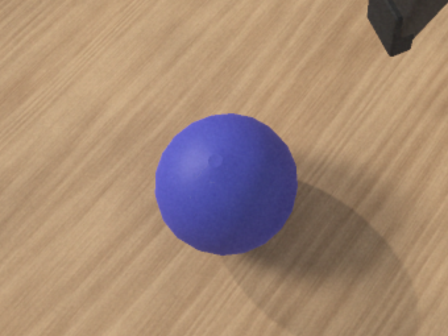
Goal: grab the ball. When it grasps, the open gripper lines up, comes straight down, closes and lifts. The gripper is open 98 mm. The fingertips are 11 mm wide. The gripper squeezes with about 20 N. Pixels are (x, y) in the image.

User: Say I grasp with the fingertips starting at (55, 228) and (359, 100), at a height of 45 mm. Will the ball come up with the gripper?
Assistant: No.
